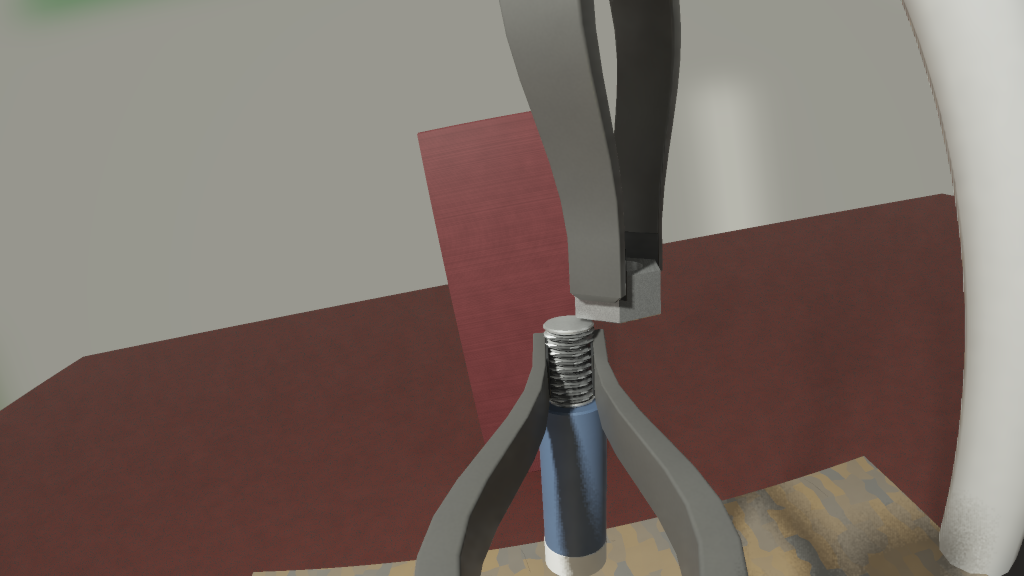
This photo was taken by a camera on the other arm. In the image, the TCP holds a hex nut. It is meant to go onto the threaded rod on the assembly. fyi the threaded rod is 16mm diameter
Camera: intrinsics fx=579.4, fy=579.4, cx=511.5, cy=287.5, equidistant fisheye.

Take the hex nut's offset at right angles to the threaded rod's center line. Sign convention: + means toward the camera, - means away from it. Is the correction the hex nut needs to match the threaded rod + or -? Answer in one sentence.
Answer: The correction is +.

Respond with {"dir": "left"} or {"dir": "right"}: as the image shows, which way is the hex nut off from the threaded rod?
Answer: {"dir": "right"}

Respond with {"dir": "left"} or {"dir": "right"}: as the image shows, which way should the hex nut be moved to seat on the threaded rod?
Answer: {"dir": "left"}

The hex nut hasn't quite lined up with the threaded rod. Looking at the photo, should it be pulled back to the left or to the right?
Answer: It should be pulled back to the left.
